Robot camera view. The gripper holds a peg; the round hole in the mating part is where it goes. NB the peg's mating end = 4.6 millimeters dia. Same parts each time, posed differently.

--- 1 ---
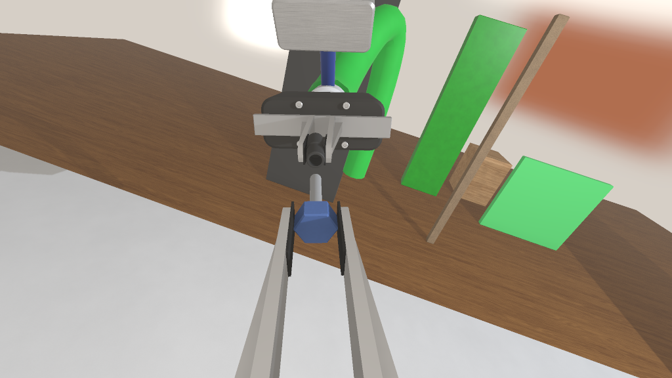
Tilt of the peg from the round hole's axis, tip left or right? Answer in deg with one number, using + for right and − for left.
0
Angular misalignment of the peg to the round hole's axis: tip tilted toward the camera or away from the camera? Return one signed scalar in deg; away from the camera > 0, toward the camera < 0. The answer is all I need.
0
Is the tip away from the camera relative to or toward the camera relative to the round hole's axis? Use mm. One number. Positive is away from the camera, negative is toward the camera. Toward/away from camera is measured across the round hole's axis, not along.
0.0
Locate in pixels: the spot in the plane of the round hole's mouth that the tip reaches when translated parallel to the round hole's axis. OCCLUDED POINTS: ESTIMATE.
[315, 160]
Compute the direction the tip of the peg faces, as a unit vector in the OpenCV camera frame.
[-0.05, -0.57, 0.82]

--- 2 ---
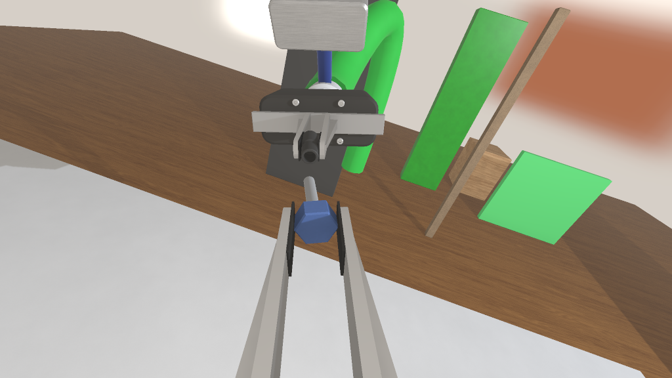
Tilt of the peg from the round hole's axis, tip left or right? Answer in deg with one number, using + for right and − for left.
-6
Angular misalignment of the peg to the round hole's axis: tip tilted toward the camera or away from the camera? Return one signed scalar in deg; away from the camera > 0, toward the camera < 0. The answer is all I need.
+4
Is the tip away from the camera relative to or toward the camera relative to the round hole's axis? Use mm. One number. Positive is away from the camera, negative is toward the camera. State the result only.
-2.1
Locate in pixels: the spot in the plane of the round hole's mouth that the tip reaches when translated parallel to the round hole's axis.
[309, 153]
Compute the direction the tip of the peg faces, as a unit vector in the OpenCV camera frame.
[-0.15, -0.52, 0.84]

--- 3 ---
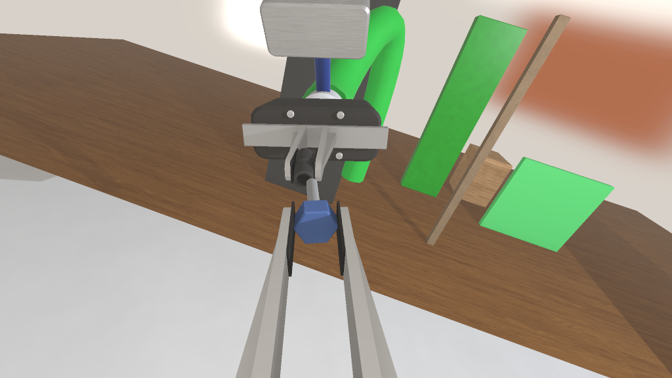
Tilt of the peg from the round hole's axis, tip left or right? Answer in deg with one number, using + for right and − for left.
-3
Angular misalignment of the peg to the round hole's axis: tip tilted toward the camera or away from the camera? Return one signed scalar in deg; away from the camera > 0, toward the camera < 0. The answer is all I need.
+5
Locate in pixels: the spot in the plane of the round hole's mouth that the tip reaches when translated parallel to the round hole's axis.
[311, 180]
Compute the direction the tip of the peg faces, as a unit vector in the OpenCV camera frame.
[-0.11, -0.49, 0.86]

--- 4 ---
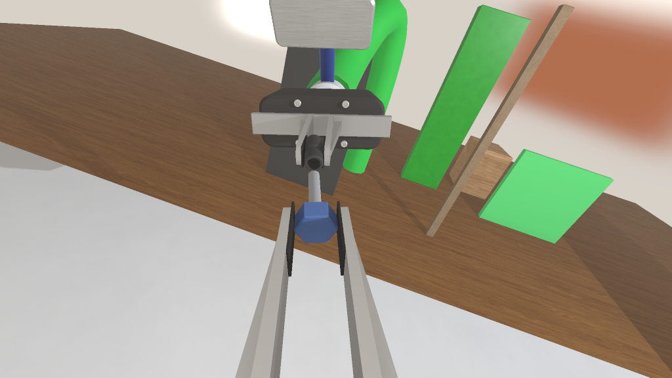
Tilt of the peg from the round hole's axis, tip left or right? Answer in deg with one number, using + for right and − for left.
-2
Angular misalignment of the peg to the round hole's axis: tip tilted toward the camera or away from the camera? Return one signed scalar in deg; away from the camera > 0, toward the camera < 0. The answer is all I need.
-2
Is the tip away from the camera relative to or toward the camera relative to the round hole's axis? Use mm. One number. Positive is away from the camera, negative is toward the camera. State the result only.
-2.6
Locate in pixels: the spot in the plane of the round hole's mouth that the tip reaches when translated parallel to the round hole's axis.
[313, 159]
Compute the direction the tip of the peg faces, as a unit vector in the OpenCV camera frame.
[-0.07, -0.62, 0.78]

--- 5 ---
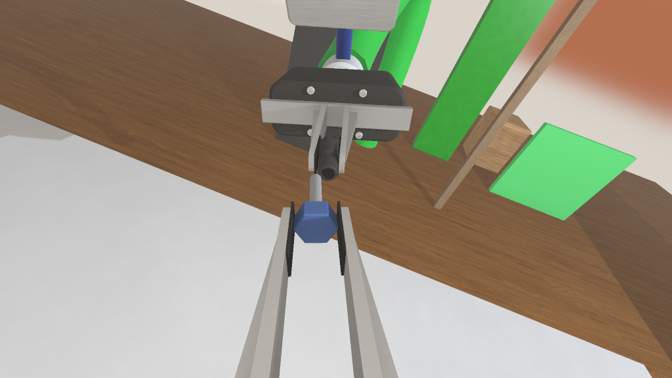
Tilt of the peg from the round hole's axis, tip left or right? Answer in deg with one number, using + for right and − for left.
-2
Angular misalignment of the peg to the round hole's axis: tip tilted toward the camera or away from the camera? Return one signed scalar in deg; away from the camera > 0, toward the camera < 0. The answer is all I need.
+9
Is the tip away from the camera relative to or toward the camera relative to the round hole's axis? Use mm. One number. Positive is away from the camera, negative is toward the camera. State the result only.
+0.4
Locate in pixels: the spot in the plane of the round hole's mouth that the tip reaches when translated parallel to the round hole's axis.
[315, 174]
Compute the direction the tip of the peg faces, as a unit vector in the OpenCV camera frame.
[-0.05, -0.57, 0.82]

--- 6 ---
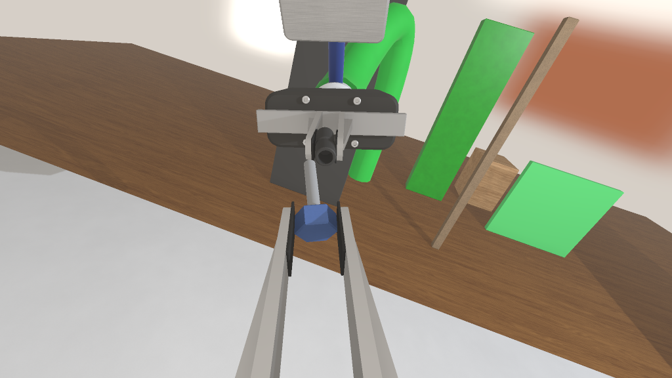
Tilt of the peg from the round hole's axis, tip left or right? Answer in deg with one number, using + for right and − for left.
-6
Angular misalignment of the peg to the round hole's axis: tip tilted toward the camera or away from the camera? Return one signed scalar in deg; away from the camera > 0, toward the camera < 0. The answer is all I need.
-19
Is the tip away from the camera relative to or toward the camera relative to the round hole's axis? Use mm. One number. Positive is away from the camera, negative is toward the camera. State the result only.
+1.1
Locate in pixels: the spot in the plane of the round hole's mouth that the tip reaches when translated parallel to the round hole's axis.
[309, 159]
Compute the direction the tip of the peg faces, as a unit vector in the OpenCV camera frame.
[-0.12, -0.79, 0.59]

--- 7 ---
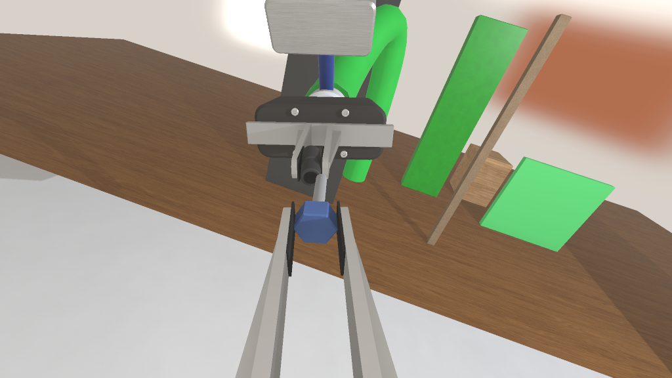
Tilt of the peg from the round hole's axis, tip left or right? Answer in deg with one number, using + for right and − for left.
+5
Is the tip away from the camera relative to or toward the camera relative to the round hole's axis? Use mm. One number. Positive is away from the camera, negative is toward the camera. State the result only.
-0.1
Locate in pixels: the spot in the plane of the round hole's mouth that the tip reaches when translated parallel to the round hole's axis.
[321, 177]
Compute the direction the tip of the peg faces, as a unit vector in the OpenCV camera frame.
[0.04, -0.57, 0.82]
